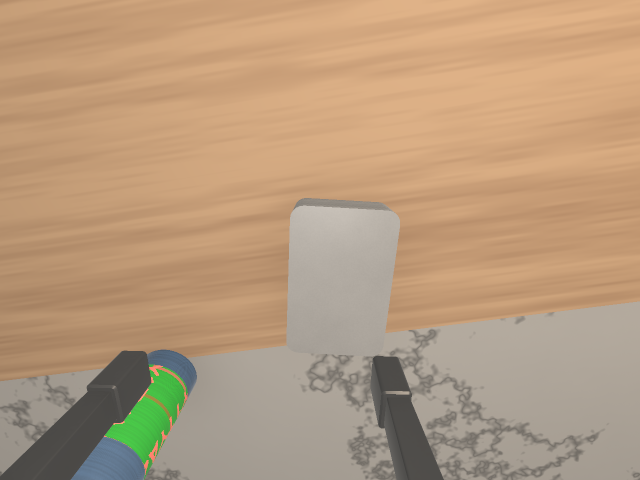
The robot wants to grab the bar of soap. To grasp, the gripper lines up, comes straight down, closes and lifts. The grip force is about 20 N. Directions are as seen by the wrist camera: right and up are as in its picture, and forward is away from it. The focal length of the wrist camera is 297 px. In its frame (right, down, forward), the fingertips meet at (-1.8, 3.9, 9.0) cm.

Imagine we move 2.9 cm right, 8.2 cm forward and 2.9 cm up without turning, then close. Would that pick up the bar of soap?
Yes.

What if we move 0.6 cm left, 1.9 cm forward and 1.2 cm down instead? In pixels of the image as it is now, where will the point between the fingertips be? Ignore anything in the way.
(255, 378)

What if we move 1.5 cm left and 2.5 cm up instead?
(211, 286)
